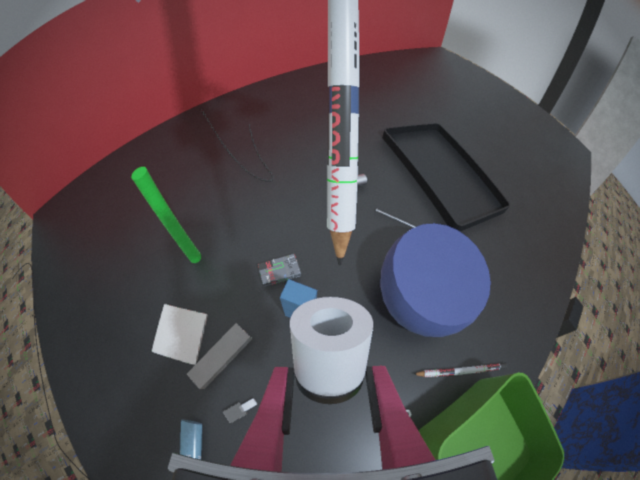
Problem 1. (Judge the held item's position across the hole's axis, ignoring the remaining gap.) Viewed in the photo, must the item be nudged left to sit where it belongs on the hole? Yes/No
Yes
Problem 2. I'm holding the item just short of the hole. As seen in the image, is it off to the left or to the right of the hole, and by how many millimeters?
To the right, 1.8 mm
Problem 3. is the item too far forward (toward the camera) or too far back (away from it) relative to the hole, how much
too far back, 1.1 mm
